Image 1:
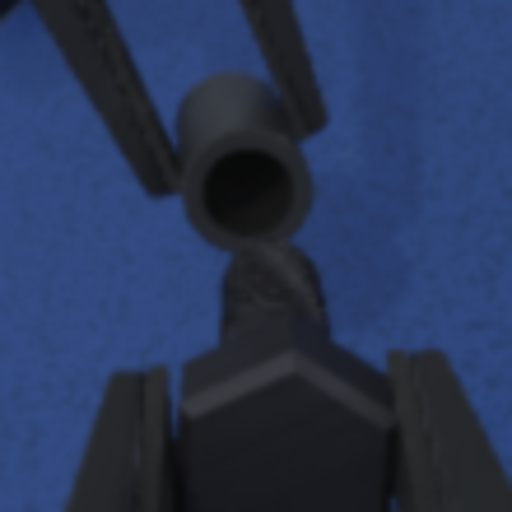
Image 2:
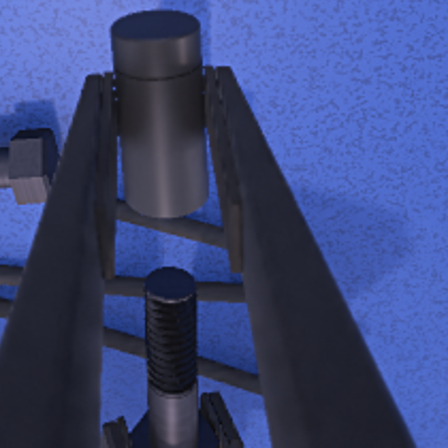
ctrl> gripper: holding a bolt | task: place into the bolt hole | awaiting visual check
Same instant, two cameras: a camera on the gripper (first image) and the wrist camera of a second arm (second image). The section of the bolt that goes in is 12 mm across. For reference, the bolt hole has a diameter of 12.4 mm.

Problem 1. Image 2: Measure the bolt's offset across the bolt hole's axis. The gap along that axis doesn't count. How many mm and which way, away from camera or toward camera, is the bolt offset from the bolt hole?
4.0 mm away from the camera.
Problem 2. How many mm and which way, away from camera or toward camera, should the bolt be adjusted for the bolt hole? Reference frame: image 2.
4.0 mm toward the camera.
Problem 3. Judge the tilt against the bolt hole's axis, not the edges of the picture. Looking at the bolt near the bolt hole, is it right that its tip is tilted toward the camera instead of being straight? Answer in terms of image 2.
No
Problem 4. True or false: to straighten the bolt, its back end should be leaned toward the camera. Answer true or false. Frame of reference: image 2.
false
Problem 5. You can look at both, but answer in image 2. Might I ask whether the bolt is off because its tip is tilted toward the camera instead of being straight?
No
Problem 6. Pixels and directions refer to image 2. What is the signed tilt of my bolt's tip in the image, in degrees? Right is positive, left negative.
3°
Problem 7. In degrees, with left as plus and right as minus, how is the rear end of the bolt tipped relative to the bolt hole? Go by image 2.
+3°
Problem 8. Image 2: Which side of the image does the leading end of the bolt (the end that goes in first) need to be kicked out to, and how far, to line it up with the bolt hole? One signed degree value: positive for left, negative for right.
3°
